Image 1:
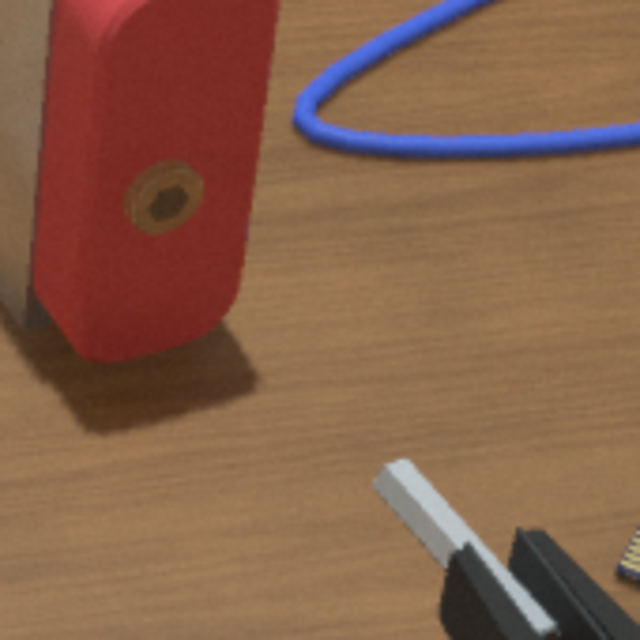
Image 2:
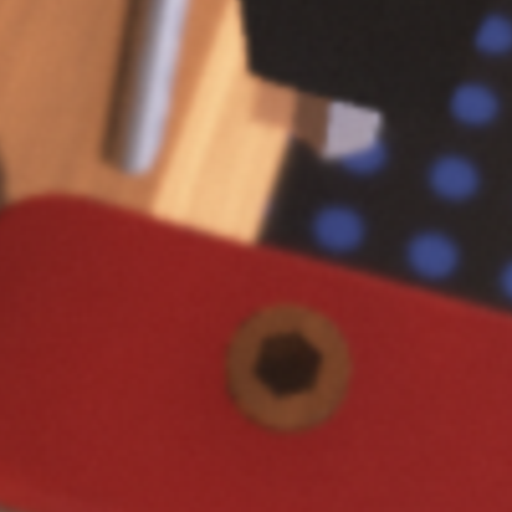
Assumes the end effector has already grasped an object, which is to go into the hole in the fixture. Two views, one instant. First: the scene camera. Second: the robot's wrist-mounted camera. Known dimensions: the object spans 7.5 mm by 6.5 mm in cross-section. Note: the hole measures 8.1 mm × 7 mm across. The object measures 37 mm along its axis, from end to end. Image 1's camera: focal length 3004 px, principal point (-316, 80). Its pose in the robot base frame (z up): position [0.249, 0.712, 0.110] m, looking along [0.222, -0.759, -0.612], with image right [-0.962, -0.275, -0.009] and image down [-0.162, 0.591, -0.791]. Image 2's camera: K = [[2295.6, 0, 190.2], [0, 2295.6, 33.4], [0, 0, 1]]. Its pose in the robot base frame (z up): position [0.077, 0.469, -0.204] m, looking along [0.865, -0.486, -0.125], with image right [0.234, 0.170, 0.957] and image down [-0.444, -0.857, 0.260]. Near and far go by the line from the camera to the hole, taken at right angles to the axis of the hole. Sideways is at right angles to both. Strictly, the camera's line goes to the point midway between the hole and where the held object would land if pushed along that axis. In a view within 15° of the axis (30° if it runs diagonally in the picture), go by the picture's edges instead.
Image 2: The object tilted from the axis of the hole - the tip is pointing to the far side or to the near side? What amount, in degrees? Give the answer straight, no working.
3° to the far side
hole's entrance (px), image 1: (168, 203)
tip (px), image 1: (391, 475)
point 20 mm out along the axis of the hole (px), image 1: (227, 277)
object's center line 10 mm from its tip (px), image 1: (430, 519)
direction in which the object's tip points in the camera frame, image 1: [-0.40, -0.55, 0.73]
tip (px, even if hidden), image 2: (336, 118)
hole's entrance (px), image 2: (287, 364)
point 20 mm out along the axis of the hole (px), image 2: (294, 306)
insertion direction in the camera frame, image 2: [0.00, 0.42, 0.91]
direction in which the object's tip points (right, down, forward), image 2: [0.01, 0.38, 0.93]
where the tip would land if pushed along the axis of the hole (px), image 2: (302, 366)
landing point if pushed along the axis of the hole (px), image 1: (168, 196)
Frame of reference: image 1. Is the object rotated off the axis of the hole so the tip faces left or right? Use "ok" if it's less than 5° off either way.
ok
